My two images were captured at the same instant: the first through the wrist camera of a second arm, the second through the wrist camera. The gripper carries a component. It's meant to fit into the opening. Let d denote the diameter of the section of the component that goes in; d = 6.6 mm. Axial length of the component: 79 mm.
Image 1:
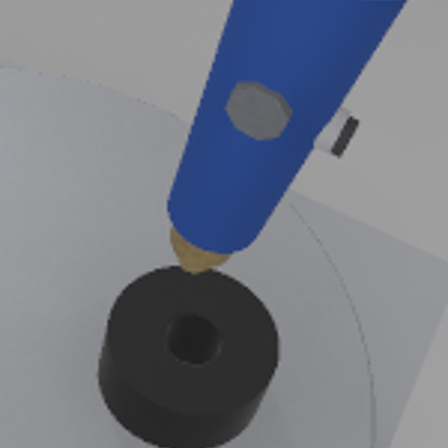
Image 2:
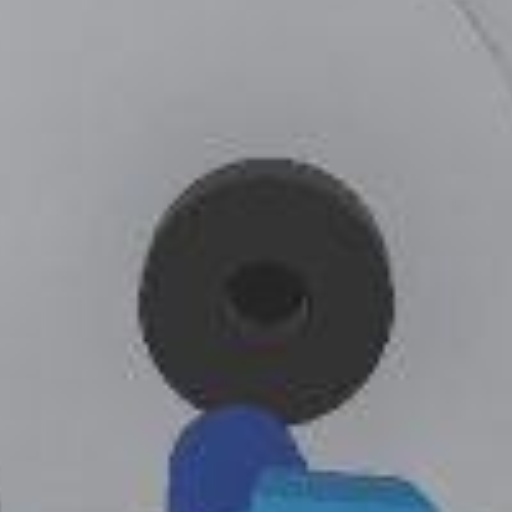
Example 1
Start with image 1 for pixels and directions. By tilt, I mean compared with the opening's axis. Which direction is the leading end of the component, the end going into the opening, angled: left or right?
left

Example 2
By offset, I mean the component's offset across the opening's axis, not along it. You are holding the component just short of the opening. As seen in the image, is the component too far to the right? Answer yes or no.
No

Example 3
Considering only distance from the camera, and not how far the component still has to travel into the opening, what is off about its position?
It is too close to the camera

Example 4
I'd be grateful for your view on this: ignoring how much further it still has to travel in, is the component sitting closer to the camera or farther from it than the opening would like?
closer

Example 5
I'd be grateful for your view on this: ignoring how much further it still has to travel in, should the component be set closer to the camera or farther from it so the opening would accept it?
farther
